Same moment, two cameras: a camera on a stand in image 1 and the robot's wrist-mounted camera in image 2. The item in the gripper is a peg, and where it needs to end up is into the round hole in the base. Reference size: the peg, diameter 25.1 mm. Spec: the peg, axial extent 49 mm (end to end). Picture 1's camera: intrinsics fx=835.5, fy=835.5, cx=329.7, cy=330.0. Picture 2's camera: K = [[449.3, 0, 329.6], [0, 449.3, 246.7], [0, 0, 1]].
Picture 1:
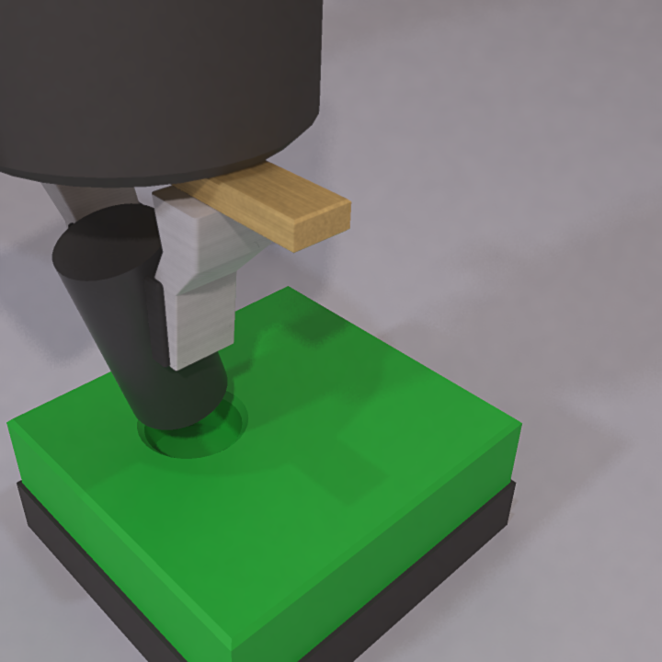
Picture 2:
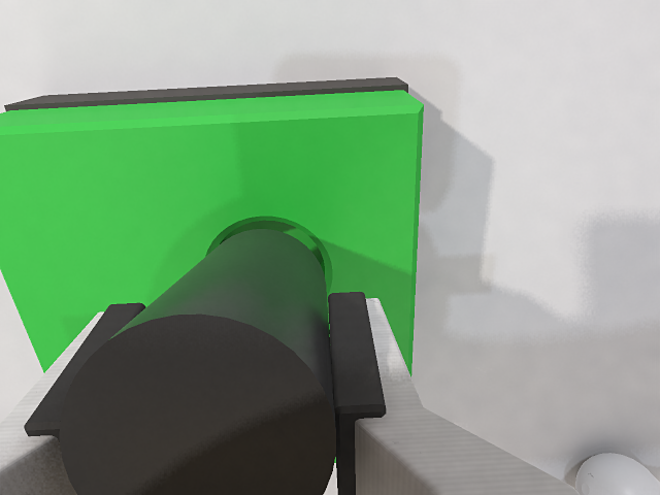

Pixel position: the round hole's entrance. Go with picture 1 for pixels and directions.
[193, 420]

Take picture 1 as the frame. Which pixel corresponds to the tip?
[179, 390]

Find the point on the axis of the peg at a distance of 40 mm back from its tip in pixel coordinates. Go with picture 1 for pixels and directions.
[124, 272]

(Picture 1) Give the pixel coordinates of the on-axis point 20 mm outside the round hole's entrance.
[187, 359]

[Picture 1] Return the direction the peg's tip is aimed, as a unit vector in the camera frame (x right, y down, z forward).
[0.17, 0.69, 0.70]

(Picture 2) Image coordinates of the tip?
[263, 291]

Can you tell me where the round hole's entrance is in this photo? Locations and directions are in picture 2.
[268, 275]

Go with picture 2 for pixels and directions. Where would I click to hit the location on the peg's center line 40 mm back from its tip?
[220, 393]

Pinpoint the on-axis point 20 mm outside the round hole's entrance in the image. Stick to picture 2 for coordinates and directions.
[258, 329]

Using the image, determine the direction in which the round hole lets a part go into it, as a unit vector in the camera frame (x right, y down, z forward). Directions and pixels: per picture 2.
[-0.03, -0.44, 0.90]

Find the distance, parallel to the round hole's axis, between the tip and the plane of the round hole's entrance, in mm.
11.6 mm

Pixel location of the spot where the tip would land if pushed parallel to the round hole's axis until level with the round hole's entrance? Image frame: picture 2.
[268, 263]

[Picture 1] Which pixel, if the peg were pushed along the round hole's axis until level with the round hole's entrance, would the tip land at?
[182, 424]

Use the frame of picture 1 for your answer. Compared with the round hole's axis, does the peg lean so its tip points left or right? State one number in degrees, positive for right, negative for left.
13

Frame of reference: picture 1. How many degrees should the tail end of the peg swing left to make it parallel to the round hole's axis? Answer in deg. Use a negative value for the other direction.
-13

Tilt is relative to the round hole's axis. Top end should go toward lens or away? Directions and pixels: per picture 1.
away

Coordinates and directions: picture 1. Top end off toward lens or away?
toward

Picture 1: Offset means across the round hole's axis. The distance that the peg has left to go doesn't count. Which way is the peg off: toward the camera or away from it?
Toward the camera, 1.4 mm.

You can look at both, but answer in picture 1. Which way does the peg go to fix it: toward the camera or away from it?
Away from the camera, 1.4 mm.
